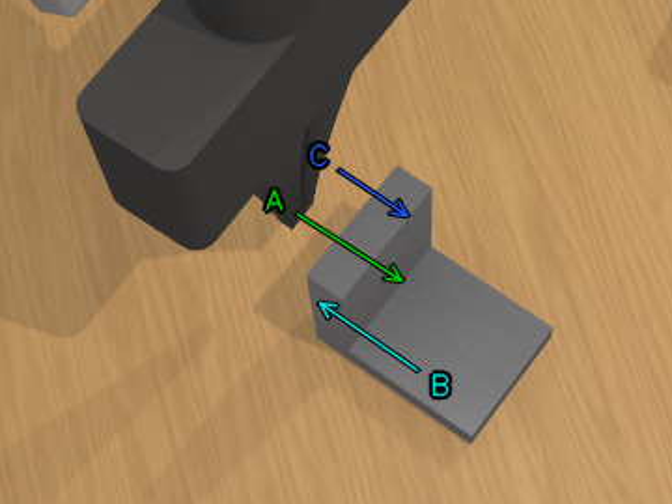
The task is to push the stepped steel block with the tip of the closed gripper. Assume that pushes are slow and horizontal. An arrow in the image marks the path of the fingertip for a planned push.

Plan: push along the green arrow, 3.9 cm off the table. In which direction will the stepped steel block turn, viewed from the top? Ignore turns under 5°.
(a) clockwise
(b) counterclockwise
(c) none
c
